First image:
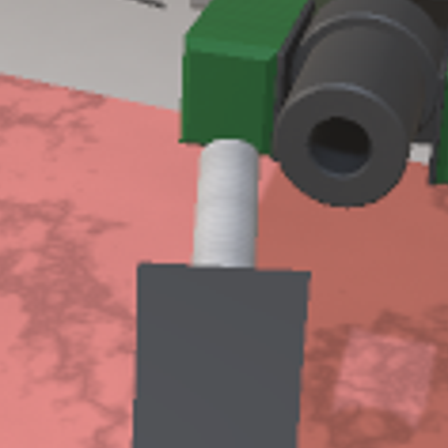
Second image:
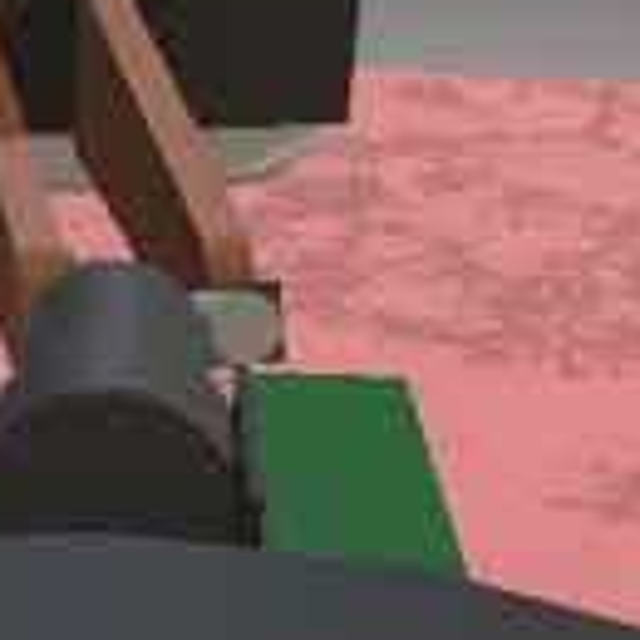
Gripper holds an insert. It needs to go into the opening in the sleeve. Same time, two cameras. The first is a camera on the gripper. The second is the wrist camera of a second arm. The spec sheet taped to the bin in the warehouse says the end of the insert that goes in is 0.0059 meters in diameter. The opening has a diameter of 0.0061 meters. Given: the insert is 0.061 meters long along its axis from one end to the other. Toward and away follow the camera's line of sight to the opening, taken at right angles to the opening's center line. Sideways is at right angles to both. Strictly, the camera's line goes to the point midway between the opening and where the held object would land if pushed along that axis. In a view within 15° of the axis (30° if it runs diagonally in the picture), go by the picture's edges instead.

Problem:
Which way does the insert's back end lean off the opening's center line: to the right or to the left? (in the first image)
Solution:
right
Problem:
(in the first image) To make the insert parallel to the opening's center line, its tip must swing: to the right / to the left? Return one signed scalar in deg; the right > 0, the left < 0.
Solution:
19
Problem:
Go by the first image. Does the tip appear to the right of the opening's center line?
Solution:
no
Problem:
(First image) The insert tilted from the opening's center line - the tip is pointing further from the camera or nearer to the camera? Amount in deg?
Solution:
nearer, 21°
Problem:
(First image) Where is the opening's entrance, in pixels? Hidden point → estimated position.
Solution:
(339, 148)
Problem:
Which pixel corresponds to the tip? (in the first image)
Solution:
(230, 156)
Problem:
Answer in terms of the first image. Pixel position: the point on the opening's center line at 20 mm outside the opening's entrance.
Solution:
(299, 253)
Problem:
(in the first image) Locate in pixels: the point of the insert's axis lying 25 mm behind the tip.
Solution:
(216, 399)
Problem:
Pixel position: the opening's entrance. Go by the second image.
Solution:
(115, 340)
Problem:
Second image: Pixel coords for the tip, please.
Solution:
(245, 328)
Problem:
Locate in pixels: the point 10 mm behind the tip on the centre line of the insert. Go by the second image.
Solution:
(212, 327)
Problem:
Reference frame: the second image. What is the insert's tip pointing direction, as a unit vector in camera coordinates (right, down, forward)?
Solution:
[0.22, -0.07, -0.97]
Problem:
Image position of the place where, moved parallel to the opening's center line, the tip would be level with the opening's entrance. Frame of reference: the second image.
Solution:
(248, 352)
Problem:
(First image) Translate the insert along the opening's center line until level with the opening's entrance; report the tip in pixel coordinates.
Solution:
(240, 137)
